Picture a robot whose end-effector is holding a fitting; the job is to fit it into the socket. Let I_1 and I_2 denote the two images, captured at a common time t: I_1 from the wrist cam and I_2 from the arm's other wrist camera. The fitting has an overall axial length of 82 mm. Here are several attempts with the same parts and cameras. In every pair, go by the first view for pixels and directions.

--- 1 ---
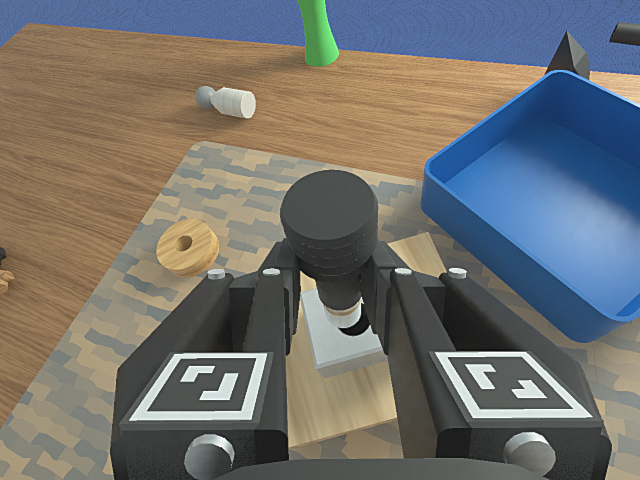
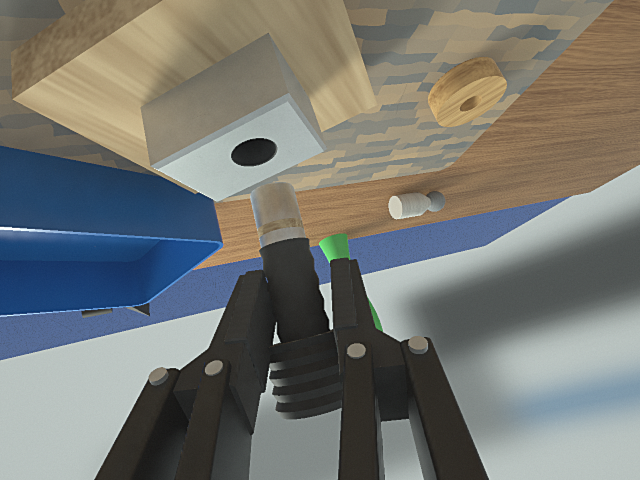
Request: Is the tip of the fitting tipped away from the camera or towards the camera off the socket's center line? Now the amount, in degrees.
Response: 5° towards
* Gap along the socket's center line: 21.4 mm

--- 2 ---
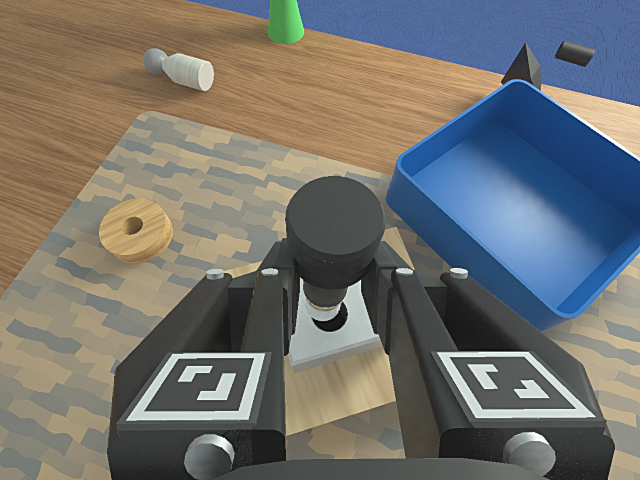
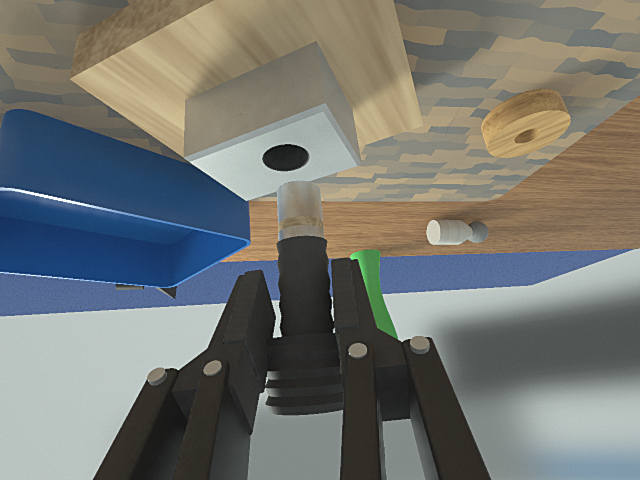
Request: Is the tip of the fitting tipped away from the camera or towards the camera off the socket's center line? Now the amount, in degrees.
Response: 4° towards
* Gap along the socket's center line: 15.5 mm

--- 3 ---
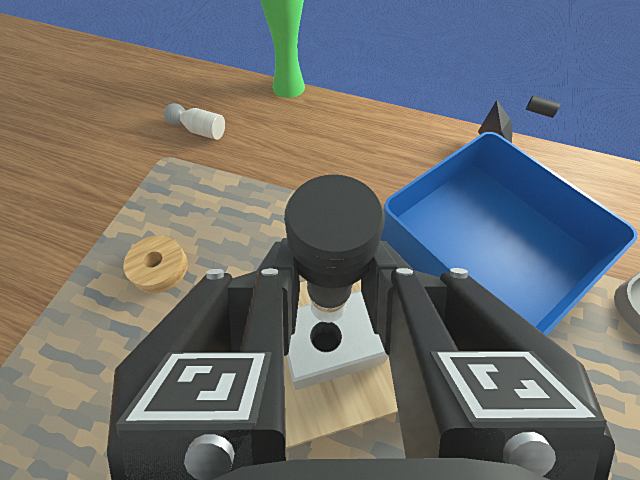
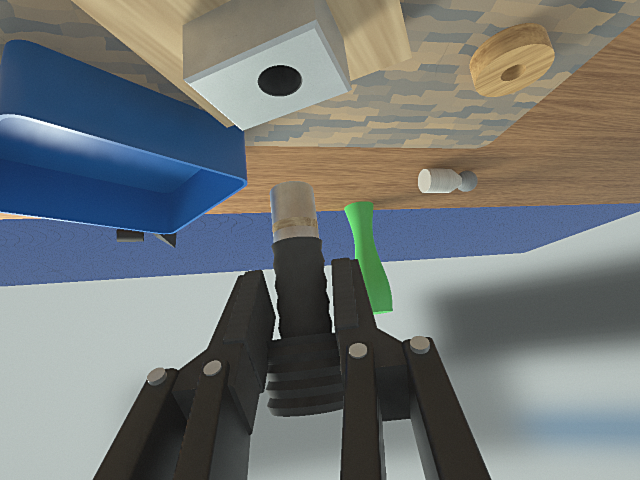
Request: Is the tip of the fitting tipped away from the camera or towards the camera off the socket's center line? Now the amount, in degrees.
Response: 0°
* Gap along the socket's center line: 53.2 mm

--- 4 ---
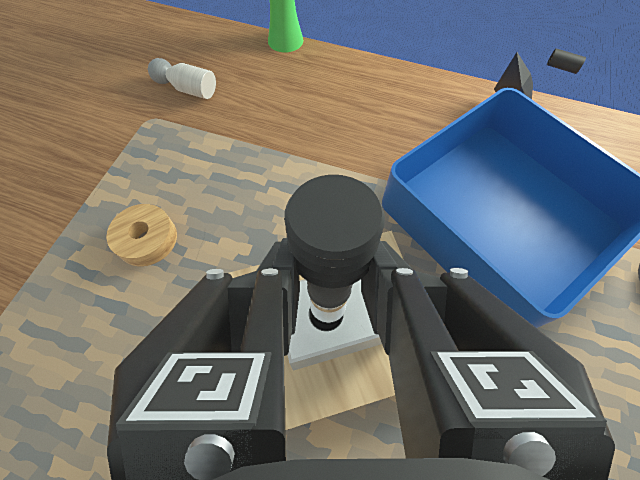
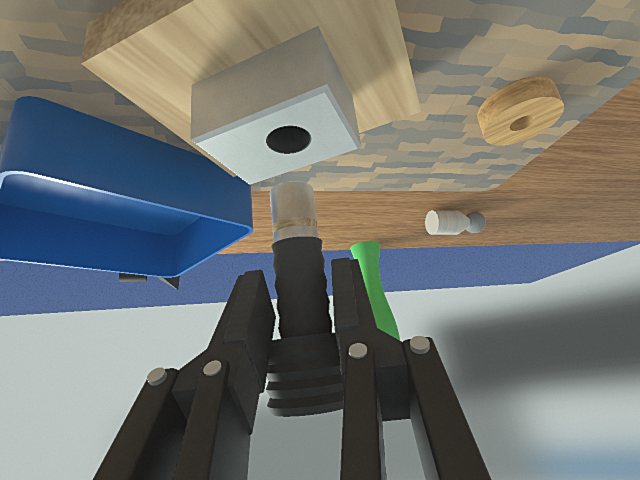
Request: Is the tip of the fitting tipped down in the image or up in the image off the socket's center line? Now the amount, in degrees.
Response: 5° down
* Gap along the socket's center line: 26.3 mm
